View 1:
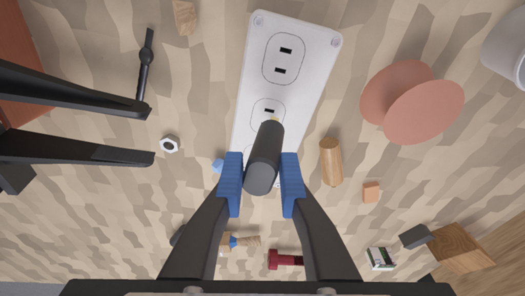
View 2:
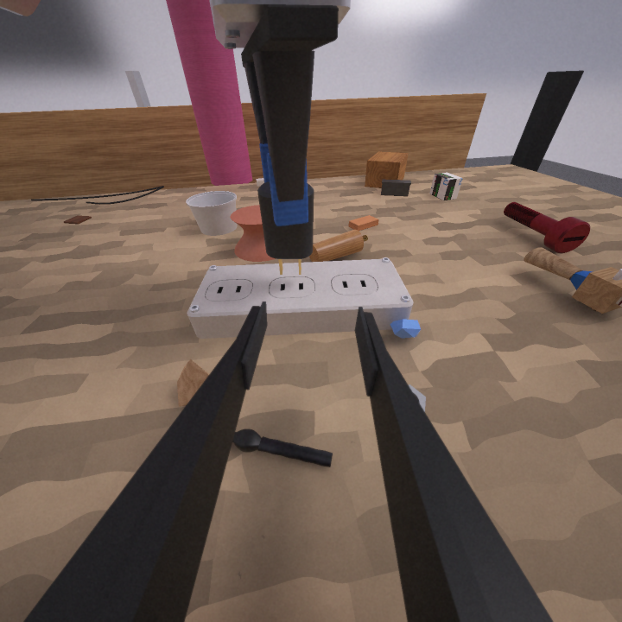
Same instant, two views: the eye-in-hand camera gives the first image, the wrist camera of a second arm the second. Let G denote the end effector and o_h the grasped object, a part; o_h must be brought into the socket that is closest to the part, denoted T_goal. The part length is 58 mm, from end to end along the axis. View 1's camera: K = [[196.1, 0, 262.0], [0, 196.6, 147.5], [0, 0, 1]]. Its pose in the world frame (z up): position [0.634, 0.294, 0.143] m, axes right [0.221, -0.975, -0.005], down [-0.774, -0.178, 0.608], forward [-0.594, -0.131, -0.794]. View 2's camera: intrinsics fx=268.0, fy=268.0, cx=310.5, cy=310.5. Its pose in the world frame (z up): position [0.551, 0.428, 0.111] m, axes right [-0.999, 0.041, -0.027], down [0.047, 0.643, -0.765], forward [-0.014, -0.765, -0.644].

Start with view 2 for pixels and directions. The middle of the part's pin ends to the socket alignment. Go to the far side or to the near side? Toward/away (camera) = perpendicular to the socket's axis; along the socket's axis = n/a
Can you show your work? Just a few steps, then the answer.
View 2: tip at (290, 272), socket at (291, 286)
View 1: tip at (272, 124), socket at (267, 117)
Let g be the gap along the axis, d the offset away from view 2's camera, and s the offset to the right in view 2
s ≈ 0.1 mm
In view 2 it looks 10.0 mm out along the axis: 0.82 g + 0.57 d = 10.0
In view 1 it looks 3.7 mm across the axis (right is positive): 0.98 d - 0.2 s = 3.7
Solving: g = 9.6 mm, d = 3.8 mm
Answer: near side
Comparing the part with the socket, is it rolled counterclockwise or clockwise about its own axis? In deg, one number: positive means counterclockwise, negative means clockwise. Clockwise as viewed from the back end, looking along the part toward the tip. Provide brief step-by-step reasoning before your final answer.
Across its tip, its midline runs from (280, 272) to (301, 272)
Matched to the socket, that would run from (280, 272) to (301, 271)
So it's rolled about 2° clockwise
Answer: -2
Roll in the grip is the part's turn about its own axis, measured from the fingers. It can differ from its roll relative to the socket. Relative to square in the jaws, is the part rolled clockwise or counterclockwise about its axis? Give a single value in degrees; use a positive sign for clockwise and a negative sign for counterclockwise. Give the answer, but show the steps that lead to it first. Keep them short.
Across its tip, its midline runs from (280, 272) to (301, 272)
Square in the fingers, that would run from (280, 273) to (300, 270)
So it's rolled about 14° clockwise
Answer: 14
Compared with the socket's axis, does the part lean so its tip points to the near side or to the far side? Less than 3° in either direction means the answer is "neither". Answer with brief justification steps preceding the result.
If it were straight, the part would be seen about 58° from end-on
It's seen about 49° from end-on
Its back end leans 58 - 49 = 9° to the near side, so its tip points to the far side
Answer: far side
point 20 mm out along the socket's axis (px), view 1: (267, 131)
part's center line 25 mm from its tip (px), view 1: (267, 143)
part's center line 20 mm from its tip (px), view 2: (289, 247)
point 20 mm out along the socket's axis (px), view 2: (289, 261)
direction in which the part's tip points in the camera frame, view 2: [-0.01, 0.65, 0.76]
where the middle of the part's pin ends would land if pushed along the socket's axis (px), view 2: (291, 283)
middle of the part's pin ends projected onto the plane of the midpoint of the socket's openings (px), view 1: (272, 118)
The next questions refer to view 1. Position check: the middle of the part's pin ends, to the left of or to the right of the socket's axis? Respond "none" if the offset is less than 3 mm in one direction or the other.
right
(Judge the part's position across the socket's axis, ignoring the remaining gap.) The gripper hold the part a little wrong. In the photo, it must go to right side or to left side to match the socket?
Left side
